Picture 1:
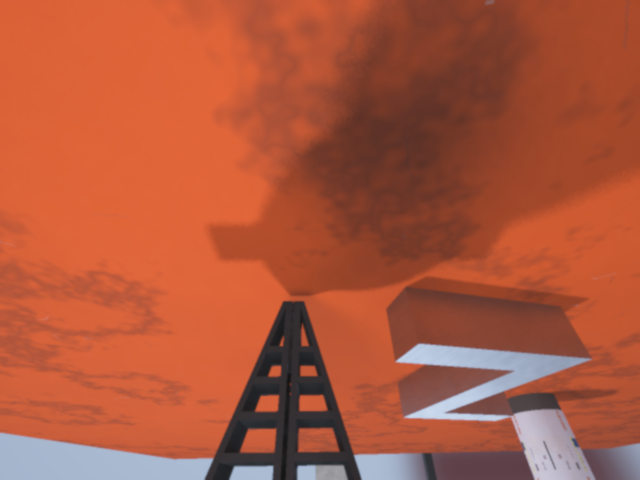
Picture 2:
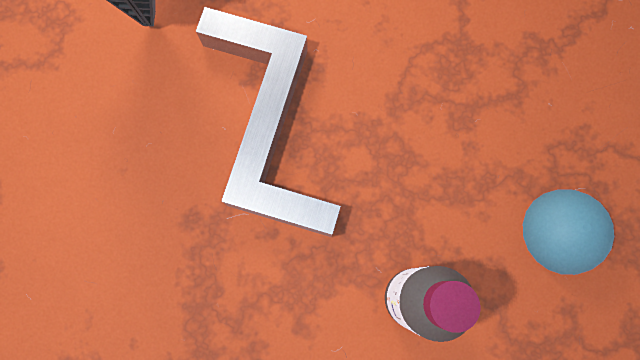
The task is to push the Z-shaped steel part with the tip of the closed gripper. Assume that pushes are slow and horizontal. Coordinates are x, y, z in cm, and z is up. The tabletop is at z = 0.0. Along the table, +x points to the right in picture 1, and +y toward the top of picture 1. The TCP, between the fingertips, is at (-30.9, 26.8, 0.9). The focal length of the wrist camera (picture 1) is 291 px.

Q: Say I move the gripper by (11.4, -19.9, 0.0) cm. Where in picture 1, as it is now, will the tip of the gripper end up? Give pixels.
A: (424, 403)

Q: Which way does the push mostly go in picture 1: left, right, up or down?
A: right

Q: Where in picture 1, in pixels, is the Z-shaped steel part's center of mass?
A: (464, 374)

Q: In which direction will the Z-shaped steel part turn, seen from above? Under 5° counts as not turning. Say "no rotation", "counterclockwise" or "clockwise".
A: counterclockwise

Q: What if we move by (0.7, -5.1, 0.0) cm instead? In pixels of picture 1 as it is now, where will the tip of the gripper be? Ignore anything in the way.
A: (312, 349)
